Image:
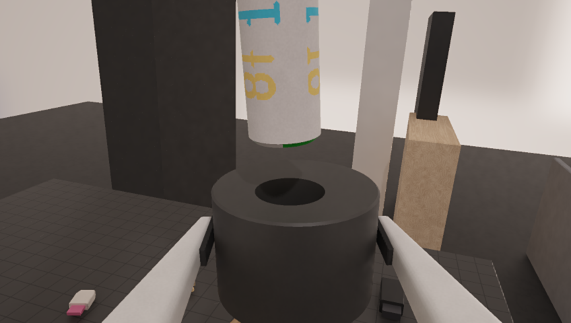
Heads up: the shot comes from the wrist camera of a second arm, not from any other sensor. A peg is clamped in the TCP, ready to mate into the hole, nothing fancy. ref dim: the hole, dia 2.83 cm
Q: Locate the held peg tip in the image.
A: (285, 138)
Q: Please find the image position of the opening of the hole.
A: (289, 190)
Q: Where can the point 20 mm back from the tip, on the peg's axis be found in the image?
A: (282, 85)
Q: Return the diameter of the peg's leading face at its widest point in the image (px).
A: 61
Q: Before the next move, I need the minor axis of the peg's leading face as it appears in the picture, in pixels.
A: 17
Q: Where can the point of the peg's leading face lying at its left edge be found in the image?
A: (254, 139)
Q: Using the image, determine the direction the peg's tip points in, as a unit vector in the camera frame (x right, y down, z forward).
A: [0.05, 0.94, 0.34]
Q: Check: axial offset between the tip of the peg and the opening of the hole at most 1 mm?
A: No
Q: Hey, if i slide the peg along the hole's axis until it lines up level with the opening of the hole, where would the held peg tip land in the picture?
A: (285, 191)
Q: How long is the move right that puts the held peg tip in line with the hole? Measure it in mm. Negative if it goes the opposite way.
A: 1.9
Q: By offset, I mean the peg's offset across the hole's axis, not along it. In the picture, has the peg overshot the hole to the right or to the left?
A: It has overshot to the left.
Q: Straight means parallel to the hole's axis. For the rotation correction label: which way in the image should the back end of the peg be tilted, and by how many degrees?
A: Right, 3°
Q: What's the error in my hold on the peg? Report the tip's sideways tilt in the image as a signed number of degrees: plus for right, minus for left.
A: 3°
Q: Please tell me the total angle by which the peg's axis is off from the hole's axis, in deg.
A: 3
